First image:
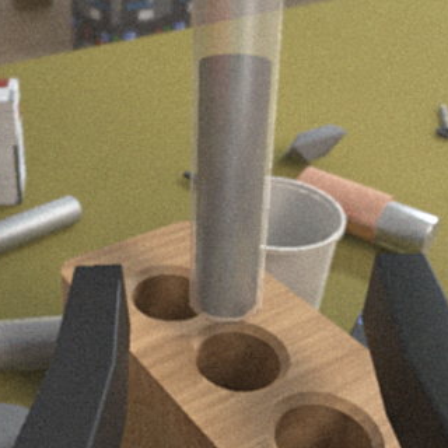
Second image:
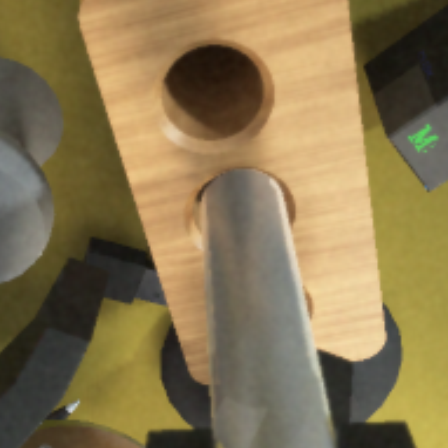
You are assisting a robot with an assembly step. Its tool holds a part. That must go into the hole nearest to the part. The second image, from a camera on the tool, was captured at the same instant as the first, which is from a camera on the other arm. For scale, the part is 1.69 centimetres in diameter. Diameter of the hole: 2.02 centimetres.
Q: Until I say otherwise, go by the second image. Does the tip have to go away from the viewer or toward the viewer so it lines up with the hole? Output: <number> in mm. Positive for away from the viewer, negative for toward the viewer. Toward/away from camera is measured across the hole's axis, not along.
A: +8.1

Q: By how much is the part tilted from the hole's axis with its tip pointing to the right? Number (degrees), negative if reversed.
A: -1

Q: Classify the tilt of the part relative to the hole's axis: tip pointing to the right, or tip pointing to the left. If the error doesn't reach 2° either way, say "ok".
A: ok

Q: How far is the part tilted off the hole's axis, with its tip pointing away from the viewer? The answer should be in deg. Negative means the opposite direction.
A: +7

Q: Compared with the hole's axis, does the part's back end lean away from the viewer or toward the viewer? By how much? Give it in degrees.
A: toward, 7°

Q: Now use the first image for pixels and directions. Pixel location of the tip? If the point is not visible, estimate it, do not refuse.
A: (225, 305)

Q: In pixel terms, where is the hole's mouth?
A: (238, 354)

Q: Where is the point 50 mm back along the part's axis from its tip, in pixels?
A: (233, 97)

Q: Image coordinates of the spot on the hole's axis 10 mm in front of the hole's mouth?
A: (242, 321)

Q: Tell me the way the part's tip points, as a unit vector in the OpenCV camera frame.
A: [0.02, 0.89, 0.45]

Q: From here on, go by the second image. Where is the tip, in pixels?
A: (241, 205)

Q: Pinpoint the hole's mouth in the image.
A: (239, 215)

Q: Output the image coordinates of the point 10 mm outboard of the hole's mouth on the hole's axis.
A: (242, 243)

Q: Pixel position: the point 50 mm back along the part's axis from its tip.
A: (260, 345)

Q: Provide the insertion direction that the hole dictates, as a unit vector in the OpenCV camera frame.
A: [0.02, -0.70, 0.71]

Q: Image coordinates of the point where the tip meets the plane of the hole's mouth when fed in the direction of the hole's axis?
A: (239, 182)

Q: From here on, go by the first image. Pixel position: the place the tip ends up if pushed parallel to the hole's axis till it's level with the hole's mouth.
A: (222, 332)

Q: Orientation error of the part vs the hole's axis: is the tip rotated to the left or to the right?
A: right

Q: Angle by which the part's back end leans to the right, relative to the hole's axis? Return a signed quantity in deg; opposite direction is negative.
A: -4

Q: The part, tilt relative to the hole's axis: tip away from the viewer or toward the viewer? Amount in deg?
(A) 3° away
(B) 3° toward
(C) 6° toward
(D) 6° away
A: C

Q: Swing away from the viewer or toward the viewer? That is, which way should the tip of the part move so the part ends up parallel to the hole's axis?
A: away
